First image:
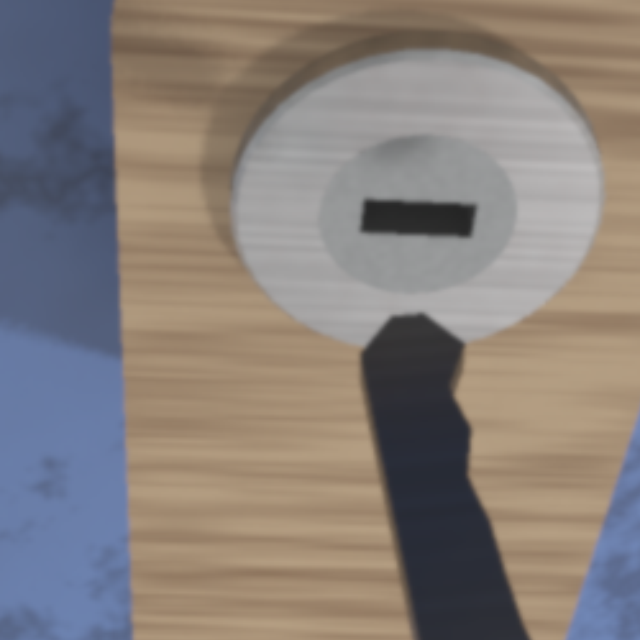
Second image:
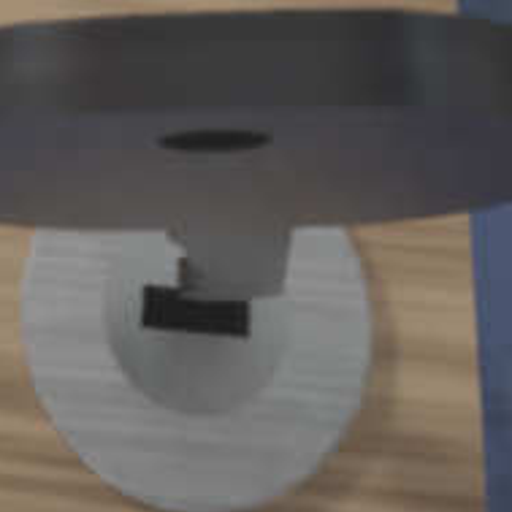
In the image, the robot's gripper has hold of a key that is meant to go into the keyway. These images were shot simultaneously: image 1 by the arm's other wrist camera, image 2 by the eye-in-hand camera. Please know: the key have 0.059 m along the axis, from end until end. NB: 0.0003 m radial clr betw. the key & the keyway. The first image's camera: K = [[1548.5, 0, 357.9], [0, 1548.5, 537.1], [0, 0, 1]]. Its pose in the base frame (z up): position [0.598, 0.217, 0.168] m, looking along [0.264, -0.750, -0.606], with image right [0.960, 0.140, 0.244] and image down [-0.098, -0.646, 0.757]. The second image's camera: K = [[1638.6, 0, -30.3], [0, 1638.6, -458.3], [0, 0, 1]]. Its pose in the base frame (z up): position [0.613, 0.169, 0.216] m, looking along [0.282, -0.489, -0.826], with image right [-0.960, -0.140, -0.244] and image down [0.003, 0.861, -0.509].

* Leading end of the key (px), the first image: (406, 327)
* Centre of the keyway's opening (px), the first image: (418, 218)
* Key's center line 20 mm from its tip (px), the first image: (469, 586)
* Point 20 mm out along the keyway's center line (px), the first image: (443, 446)
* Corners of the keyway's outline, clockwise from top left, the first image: (363, 198), (478, 203), (471, 237), (359, 232)
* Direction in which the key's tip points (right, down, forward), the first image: [-0.14, -0.76, 0.63]
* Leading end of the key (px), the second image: (226, 282)
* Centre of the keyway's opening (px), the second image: (195, 311)
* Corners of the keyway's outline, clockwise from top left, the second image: (142, 283), (249, 293), (249, 338), (140, 328)
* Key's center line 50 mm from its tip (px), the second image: (213, 119)
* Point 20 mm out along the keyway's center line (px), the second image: (220, 274)
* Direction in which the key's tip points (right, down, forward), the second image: [0.14, 0.51, 0.85]
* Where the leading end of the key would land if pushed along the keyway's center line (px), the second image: (214, 299)
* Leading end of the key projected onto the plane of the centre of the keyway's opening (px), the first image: (397, 227)
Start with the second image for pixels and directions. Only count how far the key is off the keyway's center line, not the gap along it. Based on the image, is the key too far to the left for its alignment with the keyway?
No
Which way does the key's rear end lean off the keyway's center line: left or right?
Left
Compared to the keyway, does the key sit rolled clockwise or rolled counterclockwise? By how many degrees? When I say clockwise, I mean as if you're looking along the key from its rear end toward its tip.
Counterclockwise, 5°
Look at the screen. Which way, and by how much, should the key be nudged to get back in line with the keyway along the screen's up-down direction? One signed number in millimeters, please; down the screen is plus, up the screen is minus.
+0.7 mm
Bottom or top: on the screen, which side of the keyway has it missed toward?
top
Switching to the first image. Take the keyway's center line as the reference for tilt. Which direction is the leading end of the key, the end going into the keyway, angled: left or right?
left
